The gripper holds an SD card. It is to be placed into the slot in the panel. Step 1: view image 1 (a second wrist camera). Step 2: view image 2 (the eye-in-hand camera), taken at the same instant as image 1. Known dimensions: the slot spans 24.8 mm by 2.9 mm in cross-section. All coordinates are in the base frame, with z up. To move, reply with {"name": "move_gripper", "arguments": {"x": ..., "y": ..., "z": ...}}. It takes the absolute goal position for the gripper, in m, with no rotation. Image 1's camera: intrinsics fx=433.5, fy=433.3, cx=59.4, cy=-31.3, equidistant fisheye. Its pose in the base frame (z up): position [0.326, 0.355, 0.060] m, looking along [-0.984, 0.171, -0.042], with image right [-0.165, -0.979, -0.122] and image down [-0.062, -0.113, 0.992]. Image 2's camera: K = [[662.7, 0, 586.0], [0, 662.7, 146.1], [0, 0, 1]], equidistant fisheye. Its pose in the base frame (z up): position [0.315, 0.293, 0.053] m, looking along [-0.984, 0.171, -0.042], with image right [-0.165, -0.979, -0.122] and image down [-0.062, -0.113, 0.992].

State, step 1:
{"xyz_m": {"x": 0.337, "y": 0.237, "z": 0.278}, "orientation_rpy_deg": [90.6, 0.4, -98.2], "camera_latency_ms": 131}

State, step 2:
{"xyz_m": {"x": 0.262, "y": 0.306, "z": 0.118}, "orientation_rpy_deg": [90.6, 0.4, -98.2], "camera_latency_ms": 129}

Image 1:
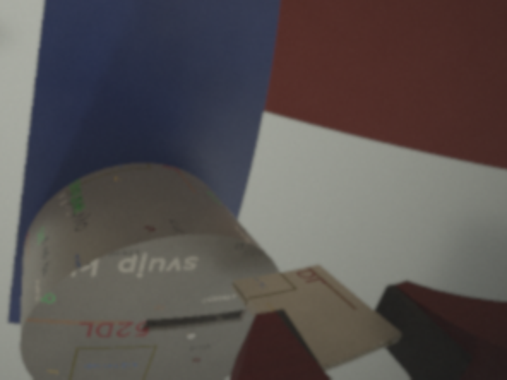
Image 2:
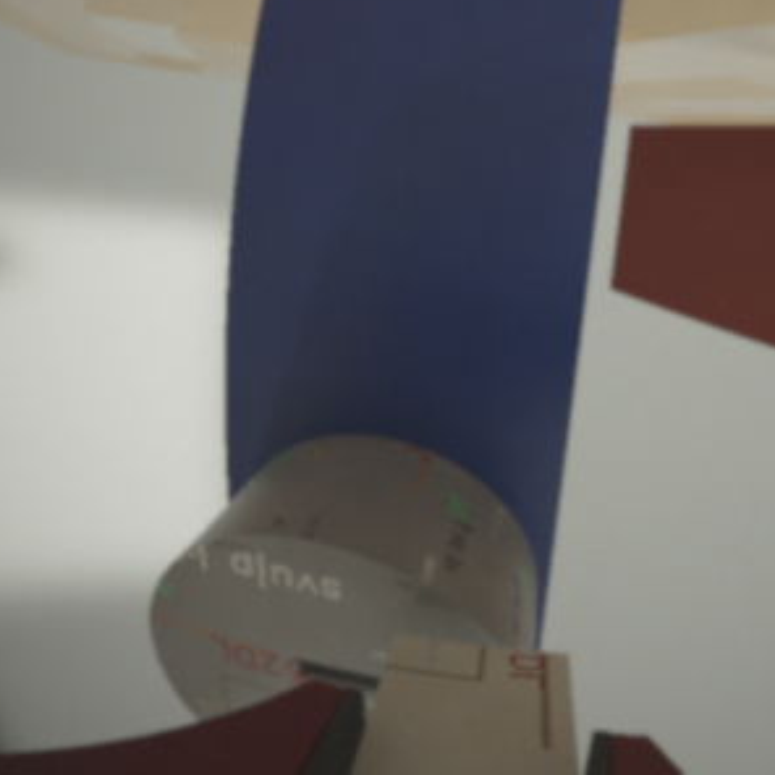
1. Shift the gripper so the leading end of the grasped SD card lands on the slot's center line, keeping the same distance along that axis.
{"name": "move_gripper", "arguments": {"x": 0.265, "y": 0.321, "z": 0.132}}

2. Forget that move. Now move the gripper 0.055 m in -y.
{"name": "move_gripper", "arguments": {"x": 0.262, "y": 0.251, "z": 0.118}}
